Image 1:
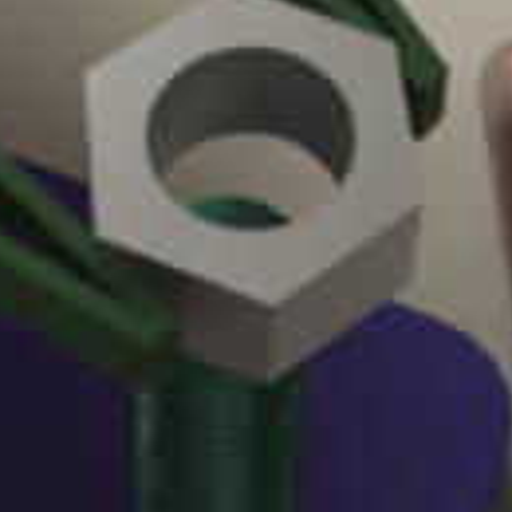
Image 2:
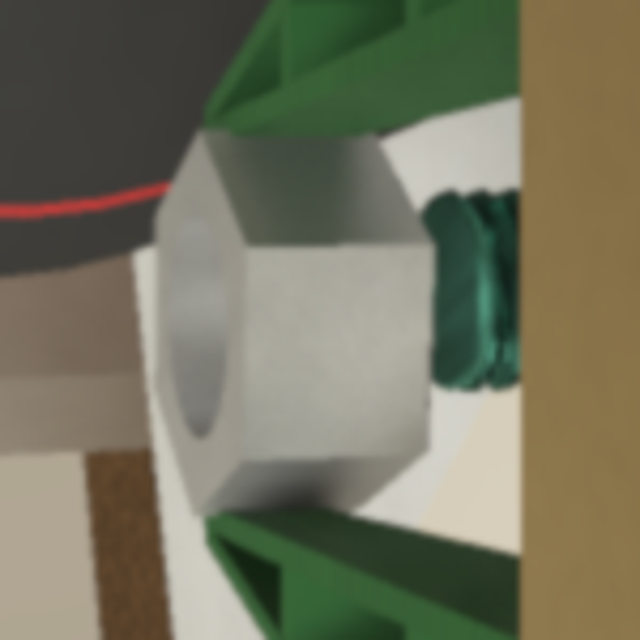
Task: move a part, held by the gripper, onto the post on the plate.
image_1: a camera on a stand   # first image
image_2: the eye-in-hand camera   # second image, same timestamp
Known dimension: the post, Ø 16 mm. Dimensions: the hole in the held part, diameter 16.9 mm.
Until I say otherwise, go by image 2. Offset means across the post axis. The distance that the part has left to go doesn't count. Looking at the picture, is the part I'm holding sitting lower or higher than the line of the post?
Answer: lower

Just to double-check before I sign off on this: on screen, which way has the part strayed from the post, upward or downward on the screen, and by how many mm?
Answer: Downward, 2 mm

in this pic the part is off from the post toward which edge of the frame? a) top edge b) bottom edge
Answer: b
